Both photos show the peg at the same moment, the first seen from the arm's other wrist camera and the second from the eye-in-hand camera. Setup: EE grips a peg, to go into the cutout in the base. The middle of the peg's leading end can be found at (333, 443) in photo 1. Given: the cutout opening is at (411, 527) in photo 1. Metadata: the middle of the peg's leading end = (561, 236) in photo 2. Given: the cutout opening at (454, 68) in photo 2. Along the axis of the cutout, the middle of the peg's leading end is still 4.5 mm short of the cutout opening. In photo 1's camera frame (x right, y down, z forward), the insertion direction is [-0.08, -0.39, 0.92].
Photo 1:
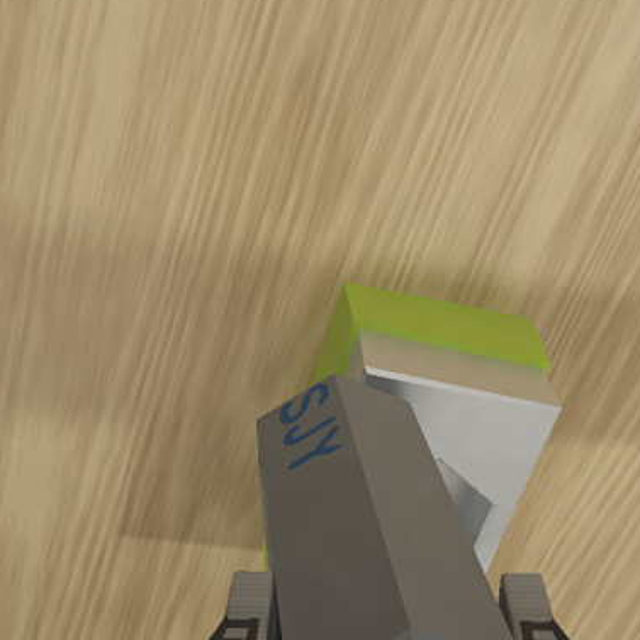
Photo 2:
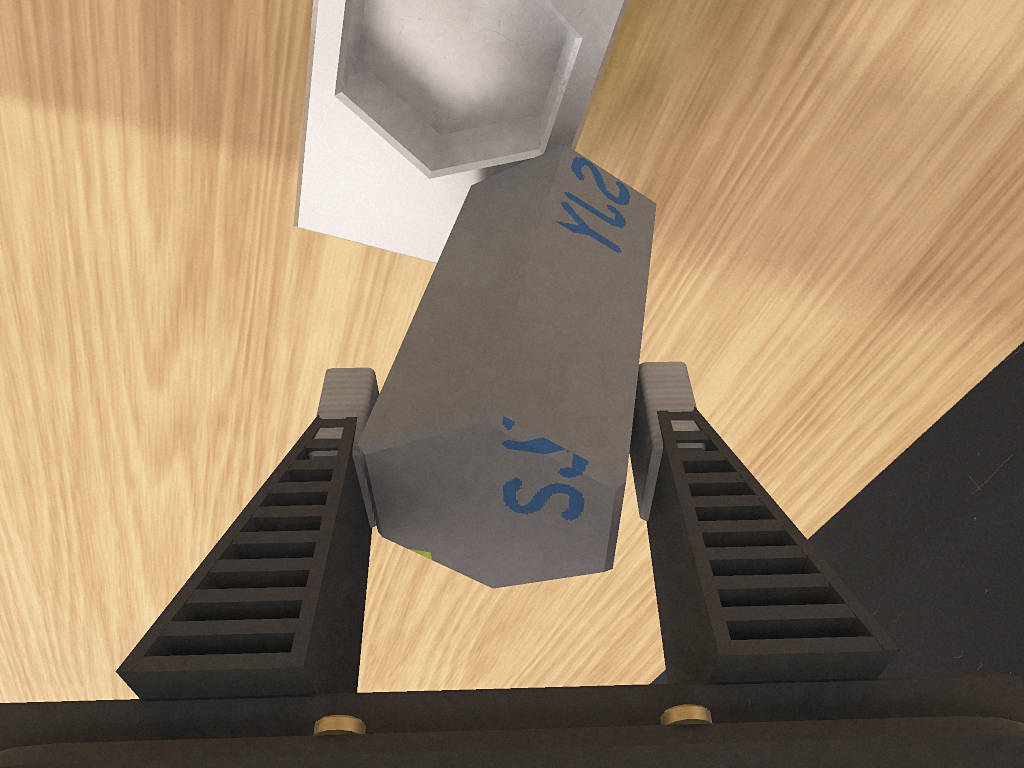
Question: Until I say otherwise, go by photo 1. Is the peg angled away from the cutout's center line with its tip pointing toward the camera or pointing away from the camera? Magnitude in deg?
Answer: 1° toward
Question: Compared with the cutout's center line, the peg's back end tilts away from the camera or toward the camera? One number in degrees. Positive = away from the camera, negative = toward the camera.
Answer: +1
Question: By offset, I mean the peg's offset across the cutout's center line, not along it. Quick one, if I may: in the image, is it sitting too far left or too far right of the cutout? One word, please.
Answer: left
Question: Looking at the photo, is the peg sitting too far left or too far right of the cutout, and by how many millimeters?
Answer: Too far left, 16.3 mm
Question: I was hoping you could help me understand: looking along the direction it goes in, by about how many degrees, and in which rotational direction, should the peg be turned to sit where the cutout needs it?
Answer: 16° clockwise
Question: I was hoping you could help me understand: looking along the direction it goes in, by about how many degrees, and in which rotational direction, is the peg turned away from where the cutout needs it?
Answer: 16° counterclockwise
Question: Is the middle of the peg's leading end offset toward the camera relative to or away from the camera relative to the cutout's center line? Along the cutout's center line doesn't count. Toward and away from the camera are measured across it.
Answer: Toward
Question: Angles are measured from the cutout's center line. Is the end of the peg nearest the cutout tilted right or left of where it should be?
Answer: left
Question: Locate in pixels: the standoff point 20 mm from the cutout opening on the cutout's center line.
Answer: (422, 591)
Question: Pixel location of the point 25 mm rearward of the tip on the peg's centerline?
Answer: (354, 521)
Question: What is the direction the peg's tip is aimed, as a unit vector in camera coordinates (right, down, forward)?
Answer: [-0.21, -0.39, 0.90]
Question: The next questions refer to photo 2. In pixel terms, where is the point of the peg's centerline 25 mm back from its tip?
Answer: (540, 315)
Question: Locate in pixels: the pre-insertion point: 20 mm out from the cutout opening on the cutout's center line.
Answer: (440, 122)
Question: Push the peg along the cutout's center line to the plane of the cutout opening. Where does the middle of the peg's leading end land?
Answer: (561, 223)
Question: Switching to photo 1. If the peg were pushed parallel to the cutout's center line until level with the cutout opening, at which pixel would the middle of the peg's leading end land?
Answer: (332, 431)
